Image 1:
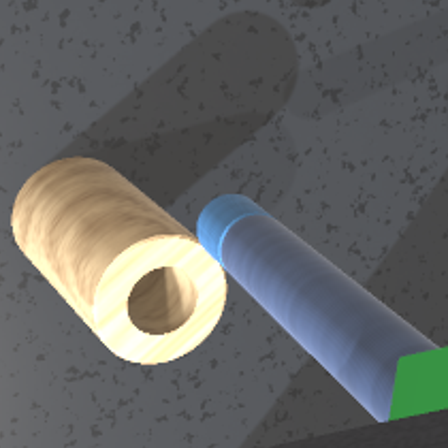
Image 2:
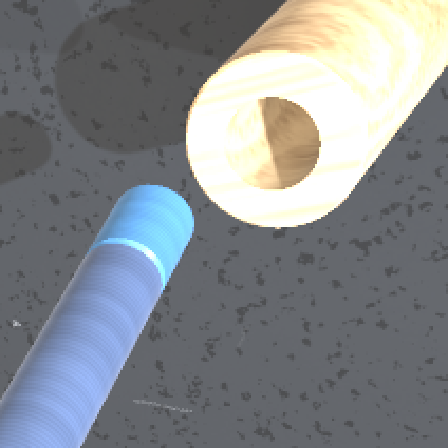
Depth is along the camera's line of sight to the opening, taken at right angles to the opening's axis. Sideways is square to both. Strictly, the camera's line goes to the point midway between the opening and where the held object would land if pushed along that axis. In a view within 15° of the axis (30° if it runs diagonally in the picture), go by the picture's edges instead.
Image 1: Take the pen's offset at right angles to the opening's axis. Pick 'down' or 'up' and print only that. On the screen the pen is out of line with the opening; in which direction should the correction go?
down
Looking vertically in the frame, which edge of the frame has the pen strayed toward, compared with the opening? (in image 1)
The top edge
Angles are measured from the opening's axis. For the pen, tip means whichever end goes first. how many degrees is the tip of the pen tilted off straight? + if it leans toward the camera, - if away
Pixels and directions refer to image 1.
-9°
